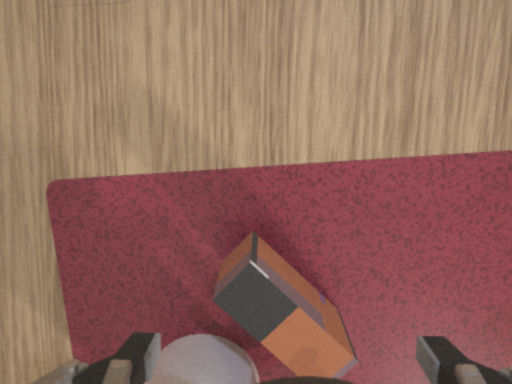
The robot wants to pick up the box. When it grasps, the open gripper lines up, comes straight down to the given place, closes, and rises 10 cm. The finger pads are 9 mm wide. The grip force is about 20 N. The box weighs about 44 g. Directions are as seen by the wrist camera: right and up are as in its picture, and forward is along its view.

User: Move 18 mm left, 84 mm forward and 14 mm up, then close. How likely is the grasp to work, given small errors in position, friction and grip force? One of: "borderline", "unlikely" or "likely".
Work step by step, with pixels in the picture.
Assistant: Open fingertips: [162, 266] and [327, 267]
Their height above the table: 60 mm
Way in: clear.
The fingers overlap it by 3 mm from their tips.
They only catch its edge, so the first finger pushes it aside.
Answer: unlikely
